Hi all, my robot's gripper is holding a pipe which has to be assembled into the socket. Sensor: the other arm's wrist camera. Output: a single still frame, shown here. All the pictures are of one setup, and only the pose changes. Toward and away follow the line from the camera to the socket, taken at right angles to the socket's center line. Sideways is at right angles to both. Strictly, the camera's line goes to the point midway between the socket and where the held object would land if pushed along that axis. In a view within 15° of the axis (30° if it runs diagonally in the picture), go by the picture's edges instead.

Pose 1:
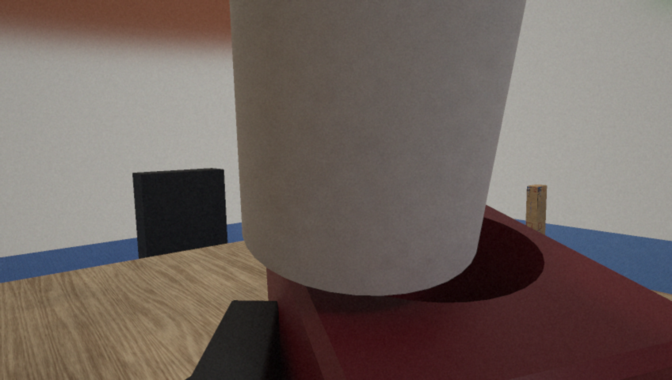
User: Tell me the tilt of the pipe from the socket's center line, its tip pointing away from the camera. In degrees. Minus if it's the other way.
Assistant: 6.6
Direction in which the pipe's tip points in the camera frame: [-0.04, 0.91, 0.41]

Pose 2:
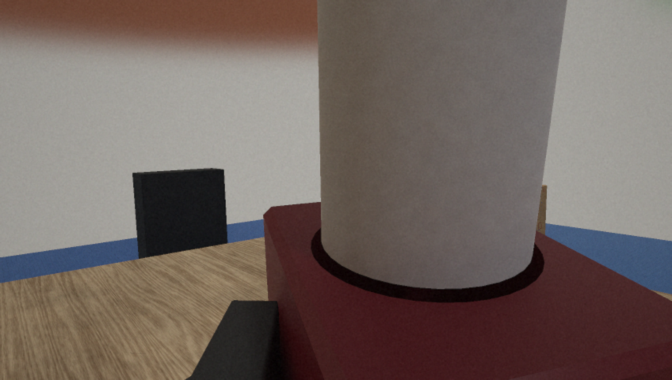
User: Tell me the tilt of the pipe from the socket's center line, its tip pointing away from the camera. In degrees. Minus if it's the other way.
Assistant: 0.0
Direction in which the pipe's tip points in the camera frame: [0.01, 0.96, 0.29]

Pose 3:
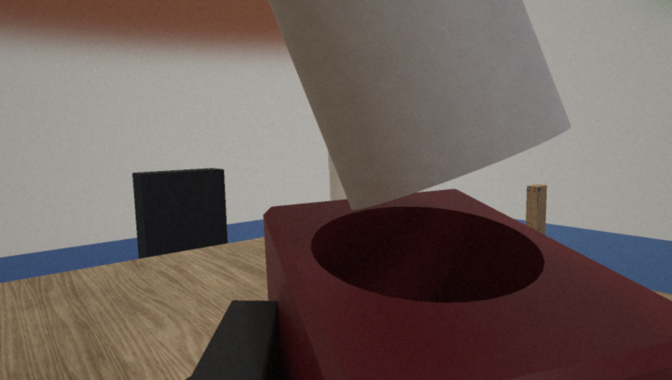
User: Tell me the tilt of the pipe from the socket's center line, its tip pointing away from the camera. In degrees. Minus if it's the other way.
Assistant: -10.1
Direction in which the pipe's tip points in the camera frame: [0.37, 0.93, 0.02]

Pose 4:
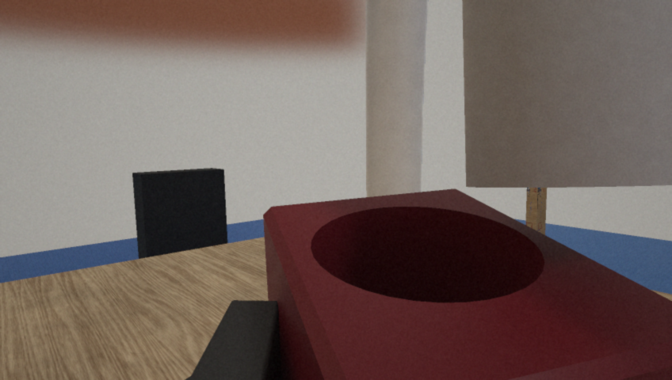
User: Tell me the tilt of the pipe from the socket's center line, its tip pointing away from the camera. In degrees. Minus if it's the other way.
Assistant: -14.2
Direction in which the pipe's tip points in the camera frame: [0.03, 1.00, 0.02]

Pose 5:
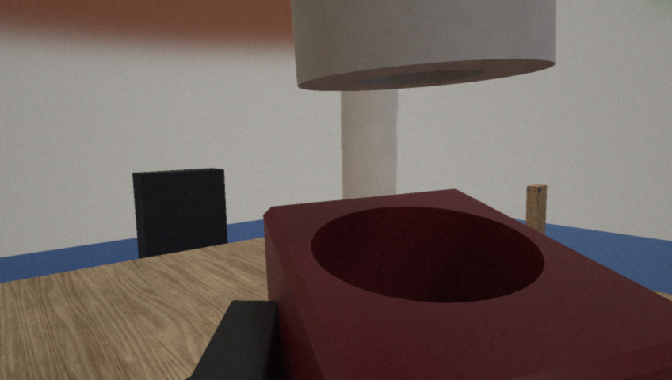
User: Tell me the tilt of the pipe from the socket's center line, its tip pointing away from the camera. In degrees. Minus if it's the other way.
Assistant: -7.6
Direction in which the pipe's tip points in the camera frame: [0.07, 0.99, 0.15]

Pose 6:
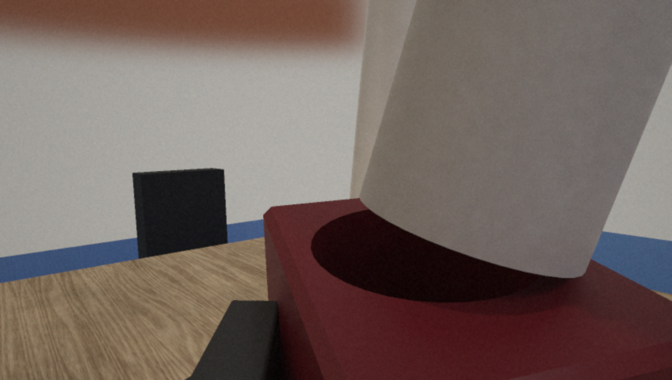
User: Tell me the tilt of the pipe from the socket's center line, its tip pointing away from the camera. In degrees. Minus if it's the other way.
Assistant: -9.2
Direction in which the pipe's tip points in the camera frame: [-0.27, 0.94, 0.19]

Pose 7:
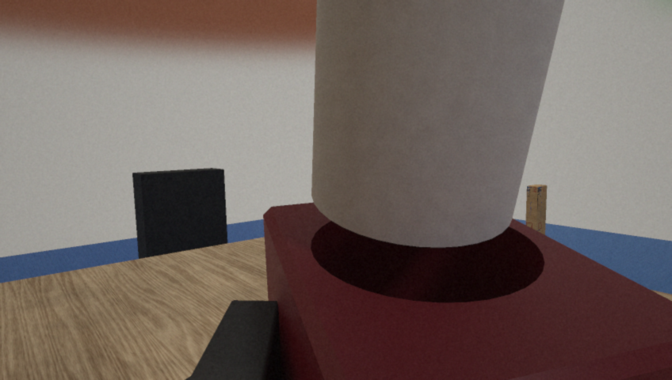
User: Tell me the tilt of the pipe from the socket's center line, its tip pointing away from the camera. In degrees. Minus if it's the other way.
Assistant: 6.3
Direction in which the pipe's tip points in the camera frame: [-0.05, 0.91, 0.41]

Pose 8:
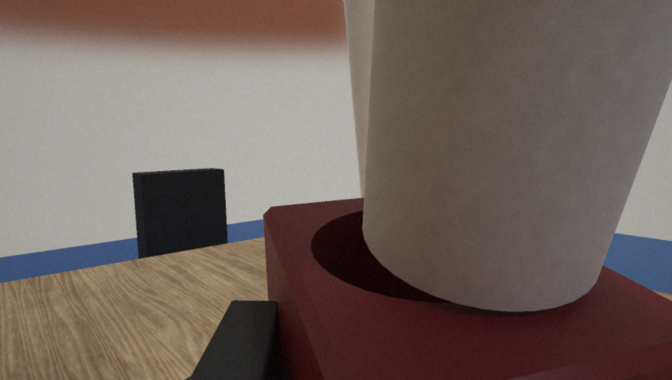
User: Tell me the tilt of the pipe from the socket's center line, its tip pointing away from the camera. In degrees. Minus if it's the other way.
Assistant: 9.8
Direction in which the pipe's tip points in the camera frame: [-0.02, 0.89, 0.46]
